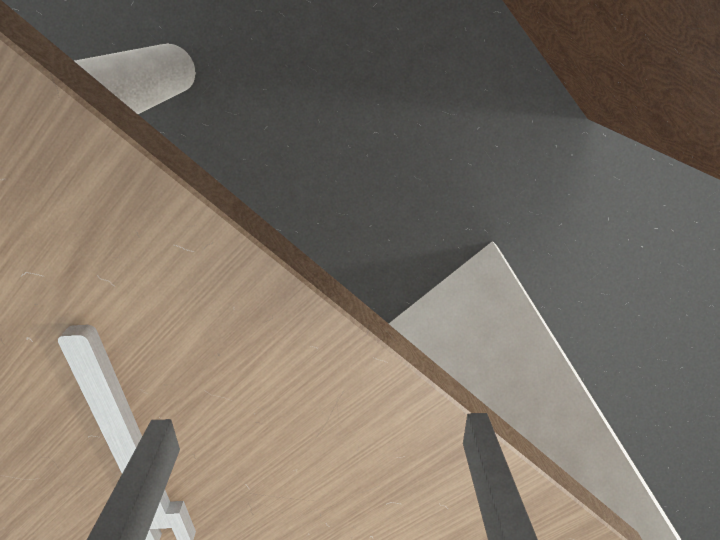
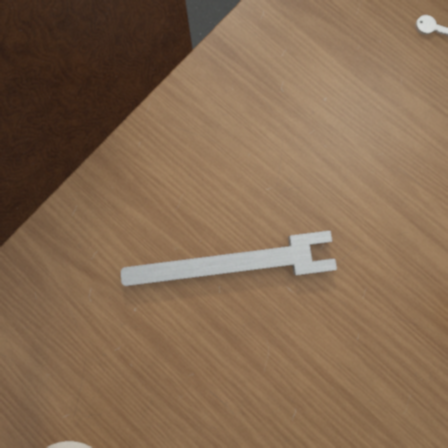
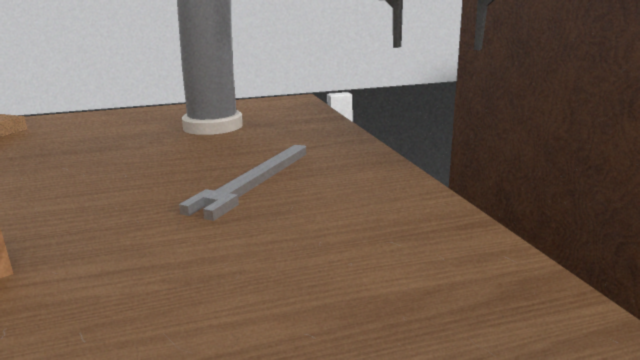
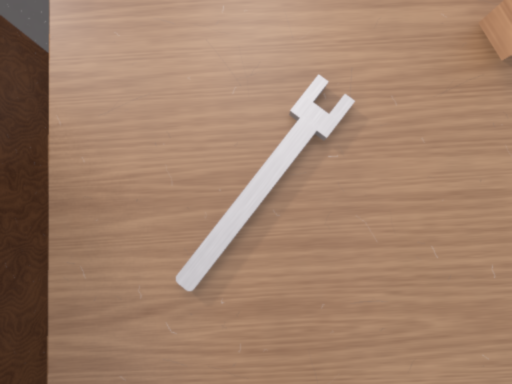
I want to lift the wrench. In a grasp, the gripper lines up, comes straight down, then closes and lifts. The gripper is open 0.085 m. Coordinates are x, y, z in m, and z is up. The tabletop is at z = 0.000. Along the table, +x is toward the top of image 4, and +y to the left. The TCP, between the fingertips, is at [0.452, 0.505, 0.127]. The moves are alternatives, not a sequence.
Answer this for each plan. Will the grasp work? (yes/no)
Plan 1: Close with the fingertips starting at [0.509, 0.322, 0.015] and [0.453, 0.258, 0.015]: no
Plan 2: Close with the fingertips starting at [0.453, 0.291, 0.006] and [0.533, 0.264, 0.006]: no
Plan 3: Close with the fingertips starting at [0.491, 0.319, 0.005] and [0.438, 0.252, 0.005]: yes
